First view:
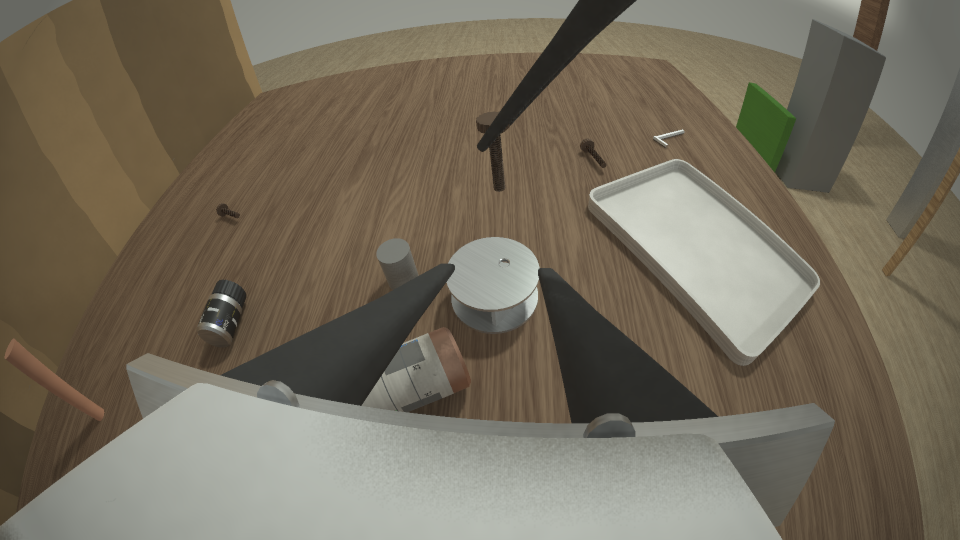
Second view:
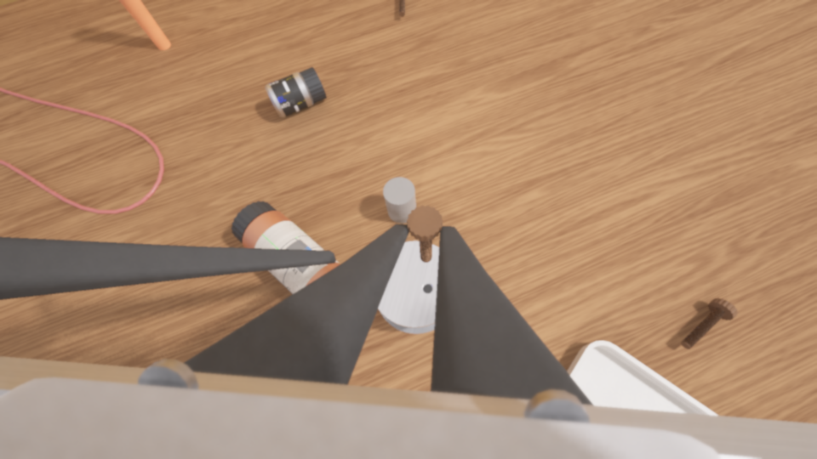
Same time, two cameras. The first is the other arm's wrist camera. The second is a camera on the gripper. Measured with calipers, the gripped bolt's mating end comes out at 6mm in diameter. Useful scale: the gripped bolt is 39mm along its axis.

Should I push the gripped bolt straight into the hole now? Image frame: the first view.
Yes. It's lined up and straight, so guide it straight in.
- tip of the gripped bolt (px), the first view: (499, 188)
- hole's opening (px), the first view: (504, 262)
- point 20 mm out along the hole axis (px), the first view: (502, 239)
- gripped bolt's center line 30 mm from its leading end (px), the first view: (494, 135)
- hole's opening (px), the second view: (427, 288)
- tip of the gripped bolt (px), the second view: (426, 257)
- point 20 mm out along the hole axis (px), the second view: (427, 279)
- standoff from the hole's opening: 56.0 mm
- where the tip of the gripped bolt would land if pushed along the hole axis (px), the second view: (427, 288)
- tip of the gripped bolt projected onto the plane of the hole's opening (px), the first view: (503, 262)

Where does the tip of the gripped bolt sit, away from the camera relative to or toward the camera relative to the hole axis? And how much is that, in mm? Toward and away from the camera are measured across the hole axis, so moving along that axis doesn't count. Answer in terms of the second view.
away, 0.2 mm
